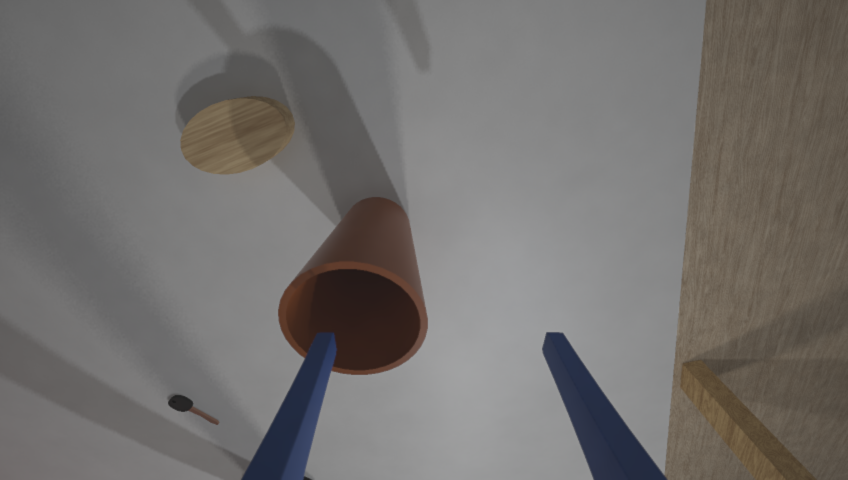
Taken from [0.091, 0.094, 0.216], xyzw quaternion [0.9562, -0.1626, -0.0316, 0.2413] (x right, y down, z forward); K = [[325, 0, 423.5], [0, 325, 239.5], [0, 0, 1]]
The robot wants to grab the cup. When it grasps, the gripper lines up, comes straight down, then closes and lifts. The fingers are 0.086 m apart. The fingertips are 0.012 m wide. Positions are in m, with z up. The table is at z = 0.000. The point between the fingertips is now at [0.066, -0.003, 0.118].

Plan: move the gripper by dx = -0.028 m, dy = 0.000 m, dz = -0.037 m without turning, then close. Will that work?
No.

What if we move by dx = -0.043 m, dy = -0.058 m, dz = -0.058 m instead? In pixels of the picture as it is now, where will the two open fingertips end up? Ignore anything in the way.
[334, 352] and [463, 351]

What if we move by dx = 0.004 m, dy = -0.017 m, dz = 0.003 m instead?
[360, 372] and [562, 371]

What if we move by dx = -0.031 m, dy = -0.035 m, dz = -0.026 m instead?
[322, 365] and [481, 364]

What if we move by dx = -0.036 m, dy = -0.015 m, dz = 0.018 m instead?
[258, 426] and [475, 424]

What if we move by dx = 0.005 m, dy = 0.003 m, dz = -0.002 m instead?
[343, 328] and [553, 328]

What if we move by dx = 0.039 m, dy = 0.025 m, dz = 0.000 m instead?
[403, 266] and [640, 266]

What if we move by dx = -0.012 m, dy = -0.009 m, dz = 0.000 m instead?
[318, 362] and [519, 361]
